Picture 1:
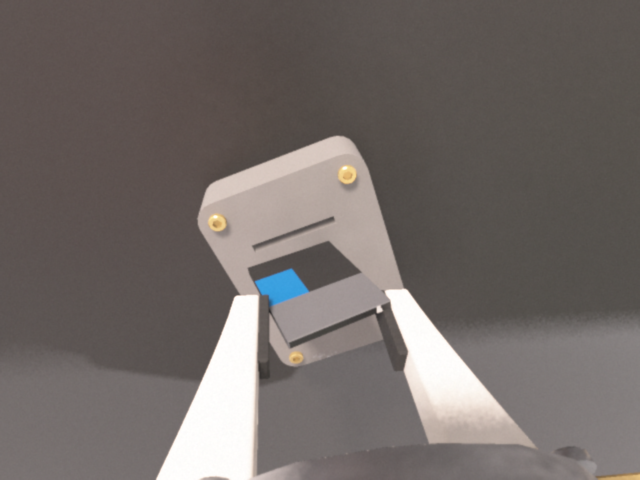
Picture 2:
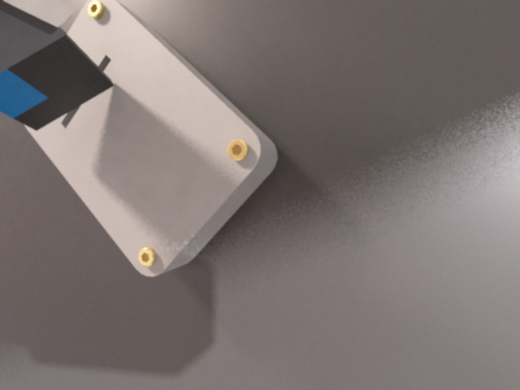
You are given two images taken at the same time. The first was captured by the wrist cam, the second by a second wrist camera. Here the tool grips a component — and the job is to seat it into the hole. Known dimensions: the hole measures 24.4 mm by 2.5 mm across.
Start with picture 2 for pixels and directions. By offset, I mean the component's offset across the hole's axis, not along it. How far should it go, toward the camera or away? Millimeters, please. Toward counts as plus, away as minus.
-2 mm
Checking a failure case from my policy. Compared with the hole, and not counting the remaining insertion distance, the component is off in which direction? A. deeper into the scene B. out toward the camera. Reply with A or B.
B
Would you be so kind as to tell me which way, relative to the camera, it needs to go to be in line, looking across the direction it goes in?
Away from the camera
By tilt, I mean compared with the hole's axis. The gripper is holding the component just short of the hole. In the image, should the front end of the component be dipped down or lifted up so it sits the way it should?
up
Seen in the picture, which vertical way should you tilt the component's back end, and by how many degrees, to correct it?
Down, 17.0°
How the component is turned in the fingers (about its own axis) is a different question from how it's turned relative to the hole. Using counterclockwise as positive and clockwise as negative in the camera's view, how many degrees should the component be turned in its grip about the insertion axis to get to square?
-9.8°
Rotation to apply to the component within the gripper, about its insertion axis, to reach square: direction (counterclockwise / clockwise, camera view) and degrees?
clockwise, 9.8°
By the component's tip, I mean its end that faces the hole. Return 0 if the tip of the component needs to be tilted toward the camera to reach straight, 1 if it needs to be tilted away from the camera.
0
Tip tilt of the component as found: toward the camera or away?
As found, the tip is tilted 7.8° away from the camera.
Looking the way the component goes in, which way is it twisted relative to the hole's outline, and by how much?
Clockwise, 13.0°
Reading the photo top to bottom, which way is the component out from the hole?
Toward the bottom
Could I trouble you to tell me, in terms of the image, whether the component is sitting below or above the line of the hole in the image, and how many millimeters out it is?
Below, 4 mm
